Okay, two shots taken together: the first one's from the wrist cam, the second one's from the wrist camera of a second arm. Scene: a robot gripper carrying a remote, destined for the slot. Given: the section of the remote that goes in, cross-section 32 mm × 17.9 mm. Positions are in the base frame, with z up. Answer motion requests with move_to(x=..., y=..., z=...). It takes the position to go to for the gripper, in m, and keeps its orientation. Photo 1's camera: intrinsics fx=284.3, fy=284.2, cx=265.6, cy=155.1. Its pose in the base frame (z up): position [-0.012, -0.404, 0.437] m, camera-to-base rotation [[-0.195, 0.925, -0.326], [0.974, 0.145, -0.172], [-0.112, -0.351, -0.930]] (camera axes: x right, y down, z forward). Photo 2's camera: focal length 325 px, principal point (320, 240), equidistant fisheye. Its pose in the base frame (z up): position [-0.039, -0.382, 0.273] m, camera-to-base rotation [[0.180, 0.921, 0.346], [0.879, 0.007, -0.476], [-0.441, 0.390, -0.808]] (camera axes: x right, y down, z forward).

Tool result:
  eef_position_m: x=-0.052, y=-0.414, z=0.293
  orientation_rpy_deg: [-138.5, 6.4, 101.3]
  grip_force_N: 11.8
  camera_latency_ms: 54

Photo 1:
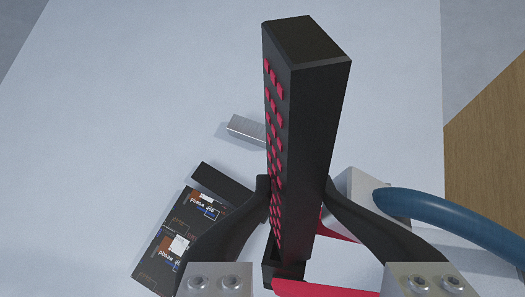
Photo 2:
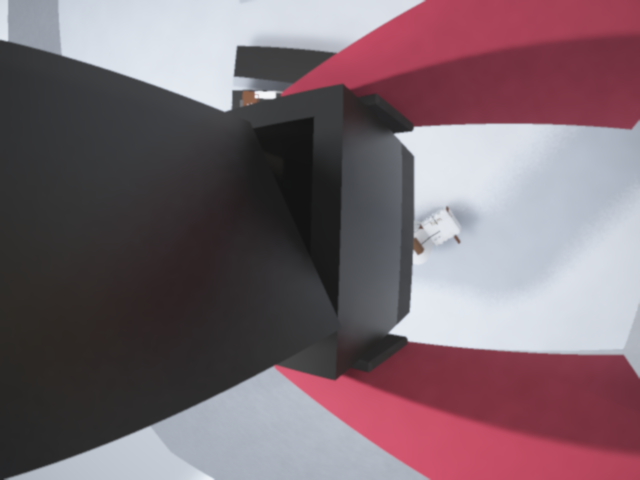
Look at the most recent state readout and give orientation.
[-138.5, 6.4, 101.3]
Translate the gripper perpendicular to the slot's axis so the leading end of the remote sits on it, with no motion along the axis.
move_to(x=-0.054, y=-0.414, z=0.292)
